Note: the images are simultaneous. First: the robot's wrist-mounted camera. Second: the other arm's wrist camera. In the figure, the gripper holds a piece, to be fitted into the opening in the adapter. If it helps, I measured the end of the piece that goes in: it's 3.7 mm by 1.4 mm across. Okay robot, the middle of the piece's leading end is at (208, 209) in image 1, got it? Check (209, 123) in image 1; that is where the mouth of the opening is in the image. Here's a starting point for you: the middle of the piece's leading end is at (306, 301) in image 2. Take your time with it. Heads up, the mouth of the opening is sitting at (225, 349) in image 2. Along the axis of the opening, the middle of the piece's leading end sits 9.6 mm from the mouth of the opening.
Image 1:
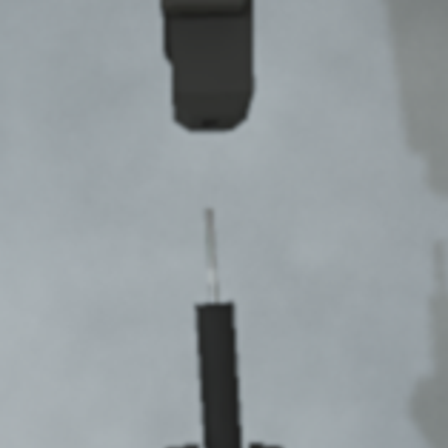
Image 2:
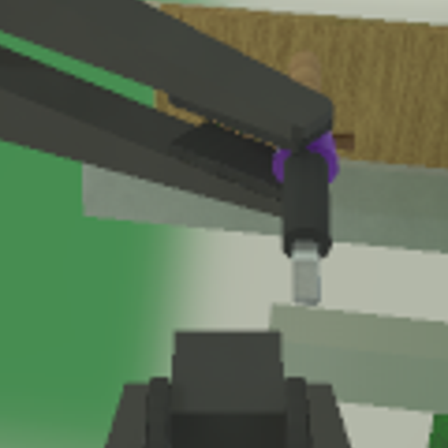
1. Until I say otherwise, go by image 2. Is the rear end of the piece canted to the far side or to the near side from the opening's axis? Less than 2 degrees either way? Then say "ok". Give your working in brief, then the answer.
Leading end at (306, 301)
50 mm back along its center line: (305, 128)
If it were straight, that would be at (288, 115)
The difference has a component of 13.3 px to the far side
At about 5.27 px/mm, that's 13.3 / 5.27 = 2.5 mm
Its rear end leans asin(2.5 / 50) = 3° that way, so its leading end points to the near side
=> Far side
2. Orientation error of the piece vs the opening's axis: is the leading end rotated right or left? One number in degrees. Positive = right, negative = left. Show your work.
Leading end at (306, 301)
50 mm back along its center line: (305, 128)
If it were straight, that would be at (288, 115)
The difference has a component of 16.4 px right
At about 6.02 px/mm, that's 16.4 / 6.02 = 2.7 mm
Its rear end leans asin(2.7 / 50) = 3° that way, so its leading end points left
=> -3
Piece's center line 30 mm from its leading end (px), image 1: (221, 413)
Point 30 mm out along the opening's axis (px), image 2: (225, 215)
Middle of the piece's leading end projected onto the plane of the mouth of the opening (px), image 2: (311, 349)
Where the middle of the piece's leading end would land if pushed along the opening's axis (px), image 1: (207, 143)
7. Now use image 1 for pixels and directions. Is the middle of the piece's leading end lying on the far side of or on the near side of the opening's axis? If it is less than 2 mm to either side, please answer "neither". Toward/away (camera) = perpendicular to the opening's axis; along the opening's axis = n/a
Far side
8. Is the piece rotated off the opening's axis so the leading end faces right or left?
Left
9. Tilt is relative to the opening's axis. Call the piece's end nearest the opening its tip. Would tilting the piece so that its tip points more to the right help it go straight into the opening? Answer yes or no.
yes
